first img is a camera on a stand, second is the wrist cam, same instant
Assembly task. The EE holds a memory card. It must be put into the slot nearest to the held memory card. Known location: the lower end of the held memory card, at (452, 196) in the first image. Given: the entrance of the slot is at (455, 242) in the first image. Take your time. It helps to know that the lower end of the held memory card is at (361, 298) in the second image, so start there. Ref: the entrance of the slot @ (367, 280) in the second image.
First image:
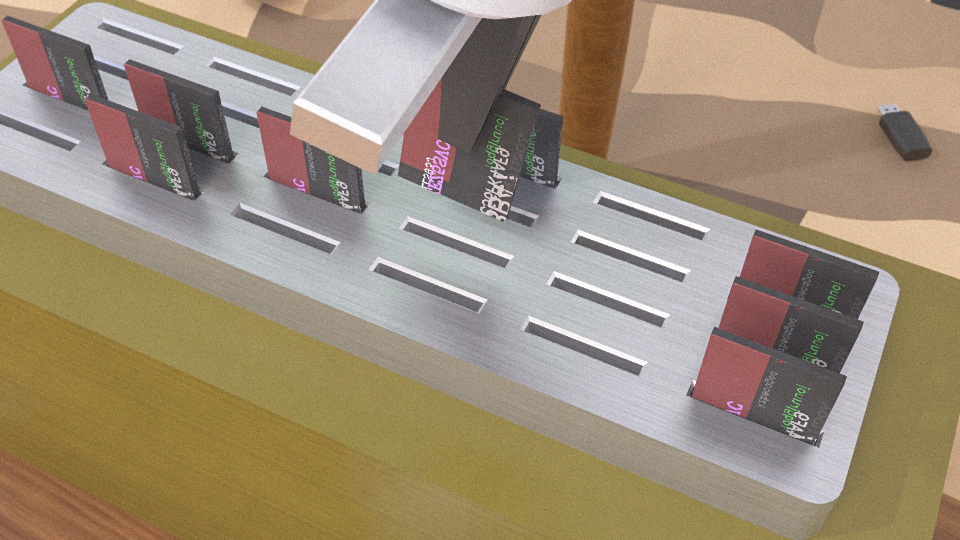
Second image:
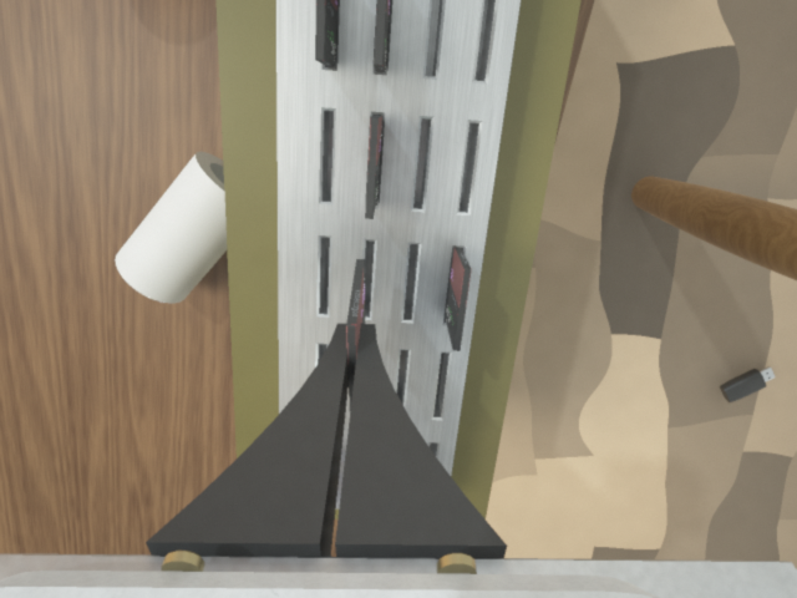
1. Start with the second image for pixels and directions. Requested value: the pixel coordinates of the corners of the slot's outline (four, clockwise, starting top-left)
(365, 241), (374, 241), (369, 318), (361, 317)

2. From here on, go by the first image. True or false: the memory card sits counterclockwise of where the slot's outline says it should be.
True.

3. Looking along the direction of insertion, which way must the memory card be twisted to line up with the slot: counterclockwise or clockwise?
clockwise

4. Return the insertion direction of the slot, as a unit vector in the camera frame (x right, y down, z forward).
[-0.01, 0.64, 0.77]

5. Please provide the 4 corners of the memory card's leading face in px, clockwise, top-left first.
(401, 169), (508, 215), (504, 222), (397, 176)

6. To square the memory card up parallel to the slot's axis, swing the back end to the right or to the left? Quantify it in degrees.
8° left

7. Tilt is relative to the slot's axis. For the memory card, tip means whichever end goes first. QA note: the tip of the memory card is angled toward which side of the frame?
Left

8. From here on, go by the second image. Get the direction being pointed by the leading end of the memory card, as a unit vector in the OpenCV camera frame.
[-0.01, -0.51, 0.86]

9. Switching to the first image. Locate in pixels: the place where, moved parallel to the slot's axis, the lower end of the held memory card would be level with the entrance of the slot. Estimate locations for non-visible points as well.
(453, 245)

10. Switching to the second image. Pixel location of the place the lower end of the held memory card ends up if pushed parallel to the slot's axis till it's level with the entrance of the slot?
(364, 280)

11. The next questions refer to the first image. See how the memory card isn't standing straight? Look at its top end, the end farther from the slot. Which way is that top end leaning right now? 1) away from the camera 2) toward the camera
2

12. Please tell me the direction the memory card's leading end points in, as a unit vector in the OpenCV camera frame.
[-0.16, 0.59, 0.79]

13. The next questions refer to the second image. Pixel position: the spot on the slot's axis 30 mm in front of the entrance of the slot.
(361, 320)

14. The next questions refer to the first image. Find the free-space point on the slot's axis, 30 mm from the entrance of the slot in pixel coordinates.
(455, 139)

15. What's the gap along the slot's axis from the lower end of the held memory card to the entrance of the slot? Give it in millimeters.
15 mm

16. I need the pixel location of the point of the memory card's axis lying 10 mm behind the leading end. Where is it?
(460, 163)
